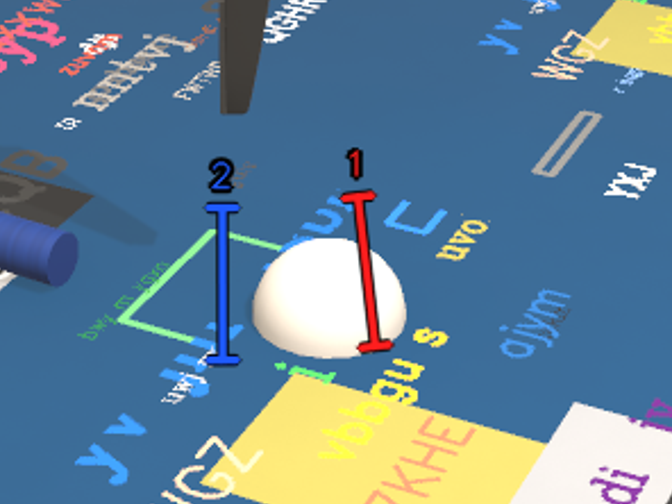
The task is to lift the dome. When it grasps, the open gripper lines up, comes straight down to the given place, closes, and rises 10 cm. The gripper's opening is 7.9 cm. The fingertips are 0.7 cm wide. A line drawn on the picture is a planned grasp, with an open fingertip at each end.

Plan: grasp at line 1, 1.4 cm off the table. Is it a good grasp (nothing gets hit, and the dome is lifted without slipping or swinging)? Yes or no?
No
